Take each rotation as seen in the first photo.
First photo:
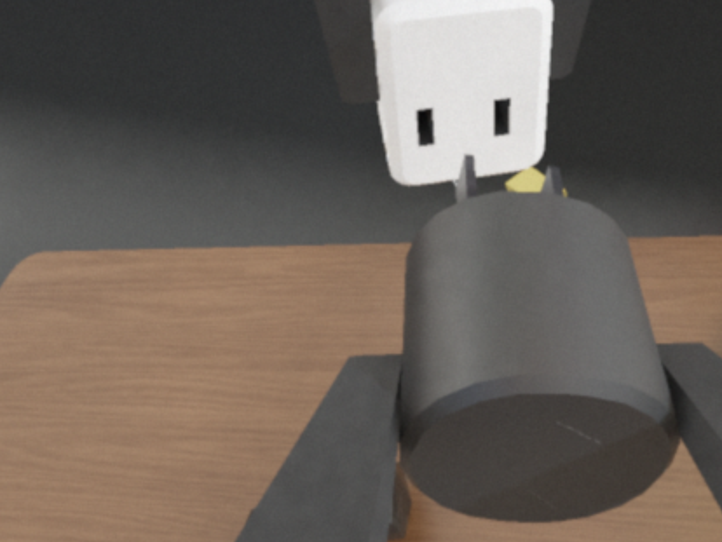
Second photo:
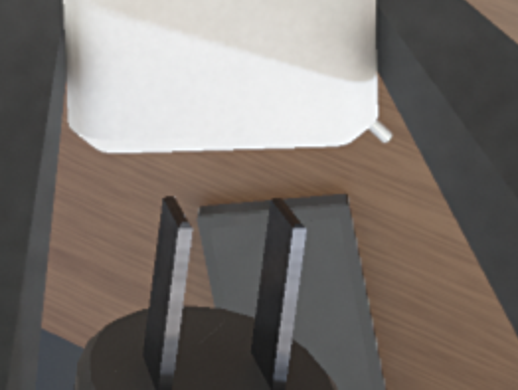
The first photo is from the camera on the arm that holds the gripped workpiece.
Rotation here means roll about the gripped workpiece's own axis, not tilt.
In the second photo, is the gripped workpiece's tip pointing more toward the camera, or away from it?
Toward
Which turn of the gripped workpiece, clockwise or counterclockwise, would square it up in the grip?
Counterclockwise
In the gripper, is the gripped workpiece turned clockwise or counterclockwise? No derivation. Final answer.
Clockwise
